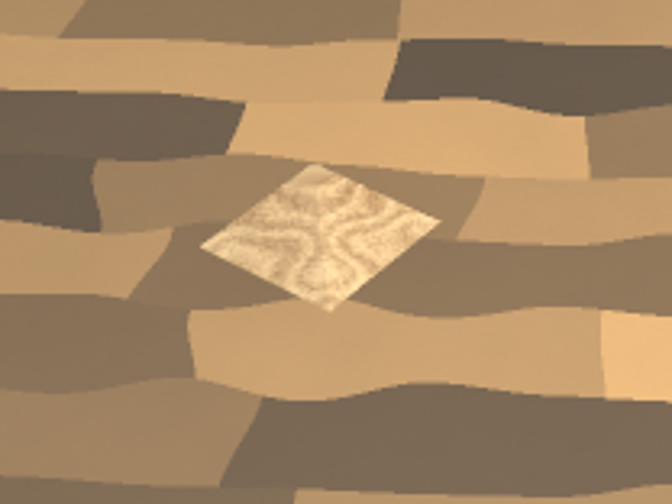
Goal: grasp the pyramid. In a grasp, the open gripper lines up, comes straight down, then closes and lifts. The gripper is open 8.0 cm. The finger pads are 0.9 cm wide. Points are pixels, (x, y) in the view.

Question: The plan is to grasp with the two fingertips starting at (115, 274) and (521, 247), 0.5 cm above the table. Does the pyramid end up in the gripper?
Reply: No.
